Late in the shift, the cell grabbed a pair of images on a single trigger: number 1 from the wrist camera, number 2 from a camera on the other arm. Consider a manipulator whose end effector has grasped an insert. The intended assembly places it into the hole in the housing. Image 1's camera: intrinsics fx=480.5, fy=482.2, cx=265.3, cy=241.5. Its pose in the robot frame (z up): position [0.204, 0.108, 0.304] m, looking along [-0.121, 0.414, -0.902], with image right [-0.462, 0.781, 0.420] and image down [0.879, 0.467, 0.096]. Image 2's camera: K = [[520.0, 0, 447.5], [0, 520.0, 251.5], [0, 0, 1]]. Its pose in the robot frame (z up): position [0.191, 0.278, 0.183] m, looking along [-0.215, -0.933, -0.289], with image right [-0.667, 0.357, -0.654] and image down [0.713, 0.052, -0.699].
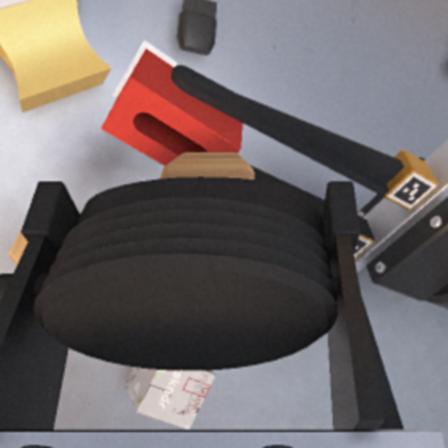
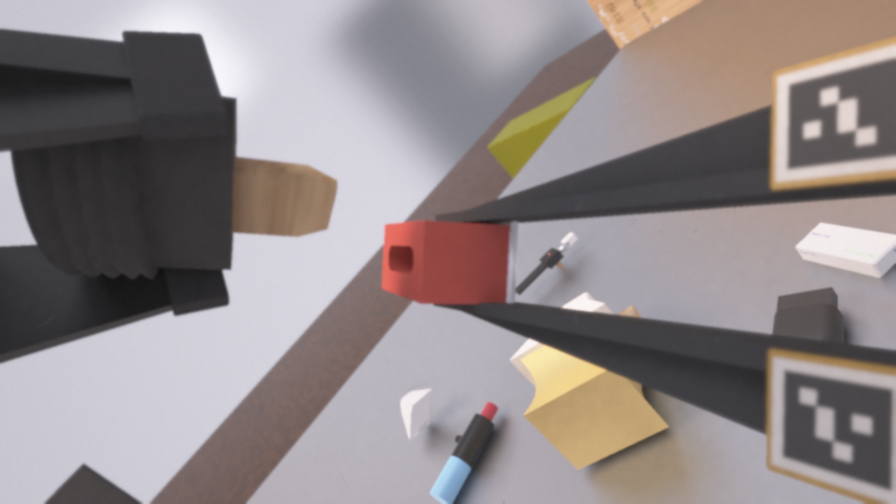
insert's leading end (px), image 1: (210, 159)
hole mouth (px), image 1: (171, 139)
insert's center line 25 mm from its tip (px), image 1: (202, 212)
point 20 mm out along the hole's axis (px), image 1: (161, 174)
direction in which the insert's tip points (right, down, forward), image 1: [-0.01, -0.65, 0.76]
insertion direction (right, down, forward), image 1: [0.00, -0.66, 0.75]
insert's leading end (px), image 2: (331, 205)
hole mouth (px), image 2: (399, 259)
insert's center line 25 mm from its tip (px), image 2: (226, 196)
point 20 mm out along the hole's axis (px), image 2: (329, 256)
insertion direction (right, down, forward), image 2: [0.93, 0.04, 0.36]
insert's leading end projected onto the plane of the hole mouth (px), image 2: (410, 210)
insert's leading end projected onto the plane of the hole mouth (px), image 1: (215, 123)

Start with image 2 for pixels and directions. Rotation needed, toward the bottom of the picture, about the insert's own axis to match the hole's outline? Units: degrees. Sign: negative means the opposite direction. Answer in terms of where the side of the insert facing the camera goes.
+37

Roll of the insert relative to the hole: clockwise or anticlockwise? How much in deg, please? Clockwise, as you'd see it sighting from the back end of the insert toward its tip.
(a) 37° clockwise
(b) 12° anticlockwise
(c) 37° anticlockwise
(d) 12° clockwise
c

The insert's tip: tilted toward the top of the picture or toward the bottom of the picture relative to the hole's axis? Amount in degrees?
1° down

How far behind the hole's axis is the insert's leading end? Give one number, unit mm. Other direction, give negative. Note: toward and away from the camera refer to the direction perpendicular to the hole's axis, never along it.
-8.0

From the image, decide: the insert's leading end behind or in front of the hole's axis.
in front

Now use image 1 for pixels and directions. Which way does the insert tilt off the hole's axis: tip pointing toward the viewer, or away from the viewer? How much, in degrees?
1° away
